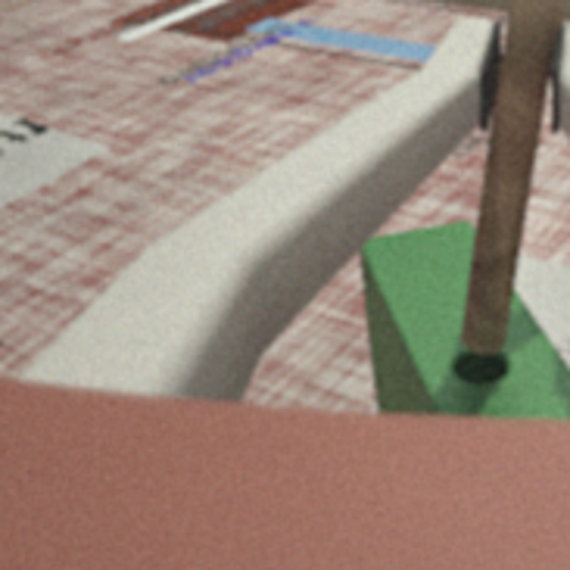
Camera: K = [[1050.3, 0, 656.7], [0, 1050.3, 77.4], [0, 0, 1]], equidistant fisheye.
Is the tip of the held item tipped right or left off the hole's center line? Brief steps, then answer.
Tip at (483, 340)
50 mm back along its center line: (521, 95)
If it were straight, that would be at (473, 90)
The difference has a component of 47.5 px right
At about 6.05 px/mm, that's 47.5 / 6.05 = 7.9 mm
Its tail end leans asin(7.9 / 50) = 9° that way, so its tip points left
Answer: Left
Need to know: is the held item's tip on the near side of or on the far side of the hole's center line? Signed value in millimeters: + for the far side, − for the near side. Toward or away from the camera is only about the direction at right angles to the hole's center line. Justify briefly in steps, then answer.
Tip at (483, 340), hole at (481, 365)
Gap along the axis ≈ 3.3 mm
Pushed straight in, it lands at (483, 354)
Its miss has a component of 11.1 px to the far side
Scale that way ≈ 3.15 px/mm
Offset = 11.1 / 3.15 = 3.5 mm
Answer: 3.5
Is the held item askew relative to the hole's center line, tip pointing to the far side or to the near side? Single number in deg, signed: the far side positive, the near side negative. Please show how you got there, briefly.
If it were straight, the held item would be seen about 55° from end-on
It's seen about 54° from end-on
Its tail end leans 55 - 54 = 1° to the near side, so its tip points to the far side
Answer: 1
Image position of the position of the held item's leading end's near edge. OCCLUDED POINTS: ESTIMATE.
(483, 353)
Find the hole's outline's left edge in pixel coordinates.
(452, 366)
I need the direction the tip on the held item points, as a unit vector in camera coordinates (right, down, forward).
[-0.20, 0.92, 0.35]
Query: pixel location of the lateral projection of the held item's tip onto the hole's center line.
(480, 351)
